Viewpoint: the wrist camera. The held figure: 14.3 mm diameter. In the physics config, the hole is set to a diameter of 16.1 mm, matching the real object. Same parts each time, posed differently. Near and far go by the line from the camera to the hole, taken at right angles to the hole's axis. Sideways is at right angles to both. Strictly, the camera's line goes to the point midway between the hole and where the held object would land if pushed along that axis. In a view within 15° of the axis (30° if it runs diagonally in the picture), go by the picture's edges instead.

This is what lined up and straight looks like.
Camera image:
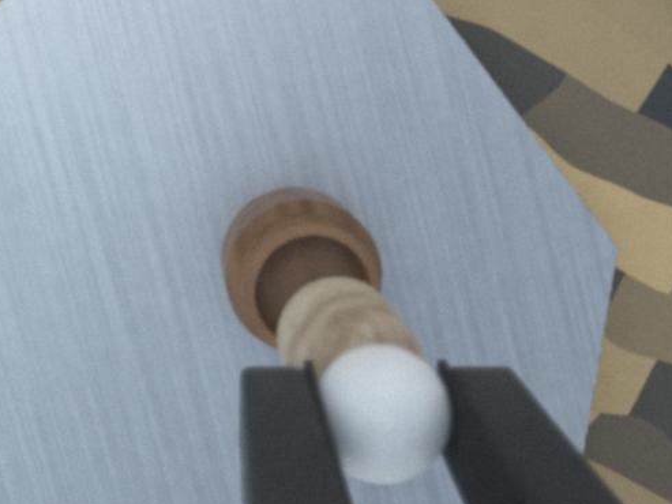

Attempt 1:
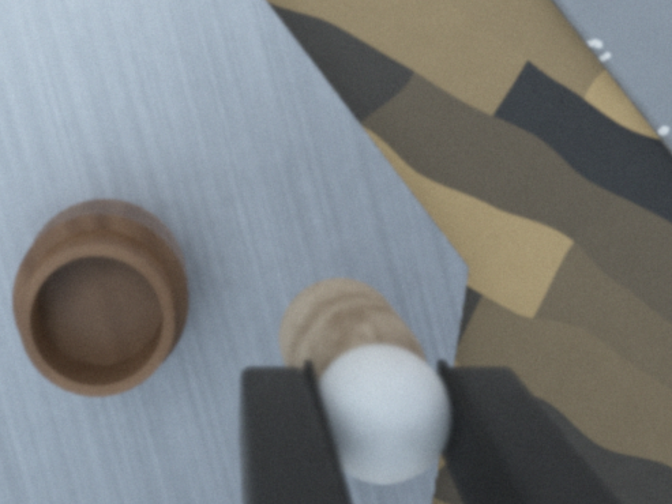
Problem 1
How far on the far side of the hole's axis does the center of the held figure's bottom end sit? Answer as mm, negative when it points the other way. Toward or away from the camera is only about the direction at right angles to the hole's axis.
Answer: 6.5
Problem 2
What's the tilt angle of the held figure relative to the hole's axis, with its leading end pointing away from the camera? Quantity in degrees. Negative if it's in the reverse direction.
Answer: 0
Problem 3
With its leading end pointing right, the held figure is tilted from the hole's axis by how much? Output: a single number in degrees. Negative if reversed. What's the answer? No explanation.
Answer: 0
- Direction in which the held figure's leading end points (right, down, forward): [0.01, -0.09, 1.00]

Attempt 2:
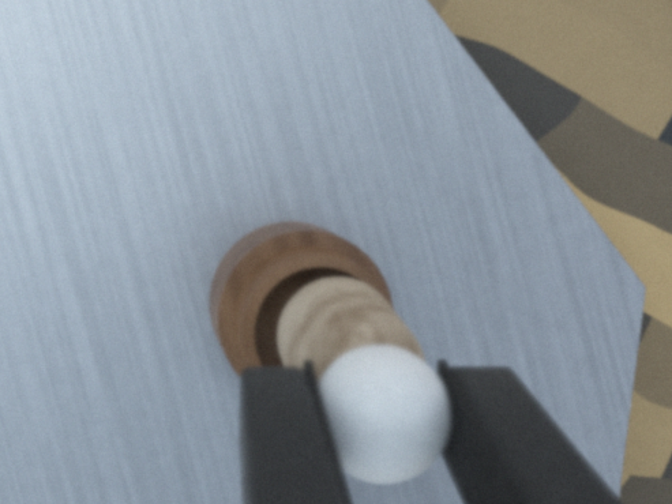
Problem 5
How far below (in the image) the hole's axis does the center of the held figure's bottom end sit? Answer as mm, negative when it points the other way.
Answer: -0.1
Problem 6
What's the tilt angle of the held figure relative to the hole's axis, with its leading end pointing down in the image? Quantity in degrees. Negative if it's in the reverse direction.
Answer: -5
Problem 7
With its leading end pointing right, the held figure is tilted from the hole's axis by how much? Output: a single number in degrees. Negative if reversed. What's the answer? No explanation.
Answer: 3
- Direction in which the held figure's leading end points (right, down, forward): [0.00, -0.10, 1.00]

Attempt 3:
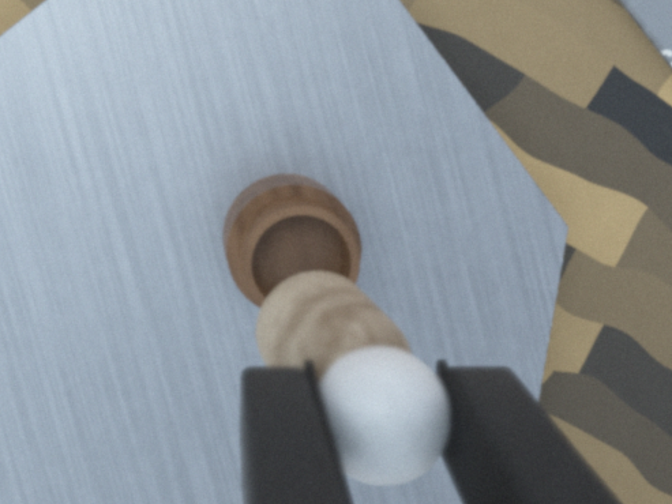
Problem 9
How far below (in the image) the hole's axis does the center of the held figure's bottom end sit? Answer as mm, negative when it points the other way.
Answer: -3.2
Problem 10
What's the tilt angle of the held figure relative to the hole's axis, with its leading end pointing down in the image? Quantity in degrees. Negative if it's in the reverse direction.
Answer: -1
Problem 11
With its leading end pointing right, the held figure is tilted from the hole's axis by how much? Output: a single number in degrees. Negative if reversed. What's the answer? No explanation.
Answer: -6
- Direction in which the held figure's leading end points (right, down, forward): [-0.10, -0.13, 0.99]

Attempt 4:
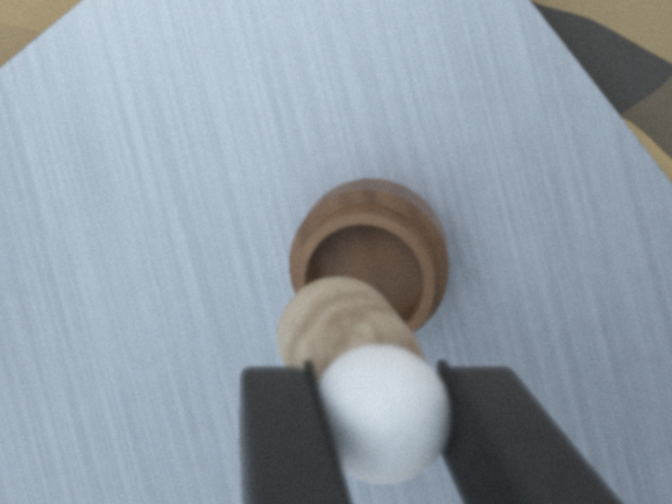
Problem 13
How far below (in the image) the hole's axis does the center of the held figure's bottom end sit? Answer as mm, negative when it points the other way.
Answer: 1.7
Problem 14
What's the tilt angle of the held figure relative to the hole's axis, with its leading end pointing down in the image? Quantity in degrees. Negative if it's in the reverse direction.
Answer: 0
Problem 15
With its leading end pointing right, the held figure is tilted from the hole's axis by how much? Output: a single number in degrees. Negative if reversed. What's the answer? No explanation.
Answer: -14
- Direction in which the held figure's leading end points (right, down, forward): [0.00, -0.10, 1.00]

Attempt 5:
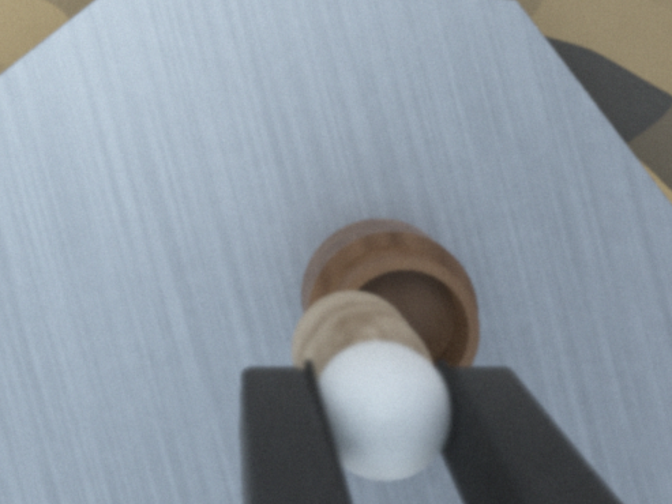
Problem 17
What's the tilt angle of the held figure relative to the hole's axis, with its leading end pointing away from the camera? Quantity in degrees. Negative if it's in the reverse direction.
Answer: 3
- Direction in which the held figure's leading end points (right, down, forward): [0.07, -0.02, 1.00]

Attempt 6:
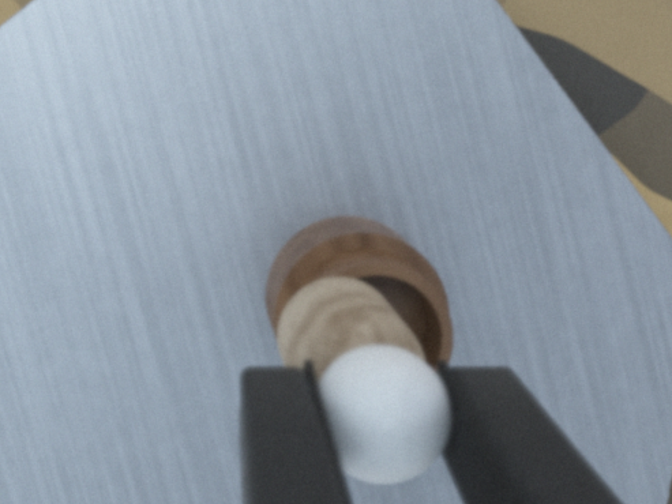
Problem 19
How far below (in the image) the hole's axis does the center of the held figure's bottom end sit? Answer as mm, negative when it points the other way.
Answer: -1.5
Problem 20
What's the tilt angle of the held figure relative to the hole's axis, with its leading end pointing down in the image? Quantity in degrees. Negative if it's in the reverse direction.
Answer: 0
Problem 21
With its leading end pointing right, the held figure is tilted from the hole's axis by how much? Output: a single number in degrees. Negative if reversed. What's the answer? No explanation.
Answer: 0
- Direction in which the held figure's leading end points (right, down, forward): [0.00, -0.10, 1.00]

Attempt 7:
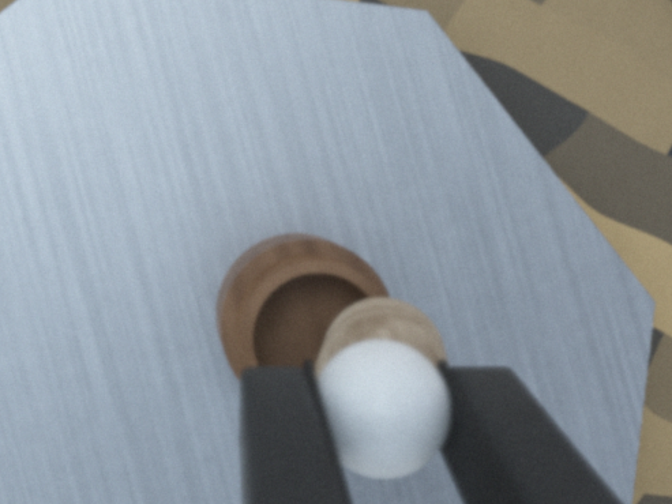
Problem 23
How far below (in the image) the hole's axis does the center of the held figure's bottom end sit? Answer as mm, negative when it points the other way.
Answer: 1.6
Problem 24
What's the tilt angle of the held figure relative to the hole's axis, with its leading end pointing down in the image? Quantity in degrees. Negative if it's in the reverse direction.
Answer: -1
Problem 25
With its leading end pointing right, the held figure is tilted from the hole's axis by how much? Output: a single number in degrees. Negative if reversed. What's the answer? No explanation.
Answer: 12
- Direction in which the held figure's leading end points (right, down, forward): [0.21, 0.02, 0.98]
